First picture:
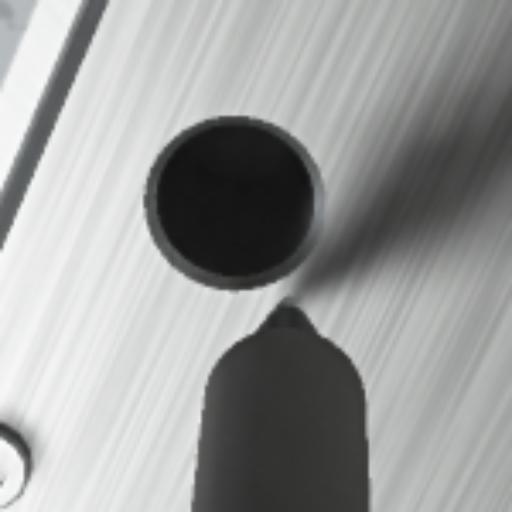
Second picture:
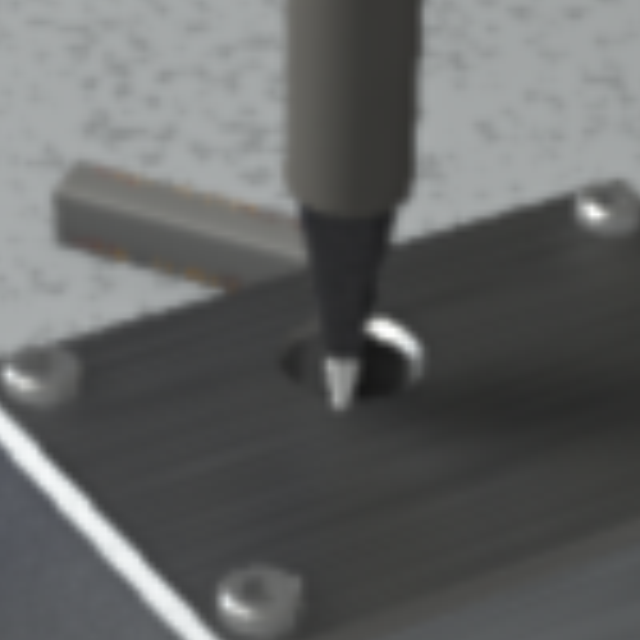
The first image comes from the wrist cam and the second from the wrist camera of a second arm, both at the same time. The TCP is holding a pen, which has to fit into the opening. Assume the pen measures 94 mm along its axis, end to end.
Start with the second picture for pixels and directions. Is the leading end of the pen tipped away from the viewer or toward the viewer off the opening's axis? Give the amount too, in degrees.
0°
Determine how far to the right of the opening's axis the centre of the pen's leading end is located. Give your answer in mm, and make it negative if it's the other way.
-1
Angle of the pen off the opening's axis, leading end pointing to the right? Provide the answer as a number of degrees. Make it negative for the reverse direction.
0
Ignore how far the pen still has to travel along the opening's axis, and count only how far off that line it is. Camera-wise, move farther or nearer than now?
Farther
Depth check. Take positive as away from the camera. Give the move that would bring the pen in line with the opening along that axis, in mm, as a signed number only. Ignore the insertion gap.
+7
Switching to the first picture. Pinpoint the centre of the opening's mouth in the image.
(235,204)
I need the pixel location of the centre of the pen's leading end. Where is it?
(288,302)
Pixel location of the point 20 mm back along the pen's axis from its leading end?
(284,413)
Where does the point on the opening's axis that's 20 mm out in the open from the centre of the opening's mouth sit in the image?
(225,303)
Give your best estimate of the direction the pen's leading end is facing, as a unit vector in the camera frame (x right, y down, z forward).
[-0.02, -0.33, 0.94]
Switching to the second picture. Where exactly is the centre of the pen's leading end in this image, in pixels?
(341,405)
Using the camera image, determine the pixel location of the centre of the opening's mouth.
(350,357)
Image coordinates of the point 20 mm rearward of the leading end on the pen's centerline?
(349,164)
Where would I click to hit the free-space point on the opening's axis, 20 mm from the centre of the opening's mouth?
(359,118)
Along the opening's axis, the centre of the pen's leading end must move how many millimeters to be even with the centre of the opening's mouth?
0 mm
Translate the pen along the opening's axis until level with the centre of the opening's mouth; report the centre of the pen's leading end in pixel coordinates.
(341,409)
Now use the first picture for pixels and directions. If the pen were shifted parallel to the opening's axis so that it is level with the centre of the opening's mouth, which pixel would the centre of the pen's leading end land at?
(288,301)
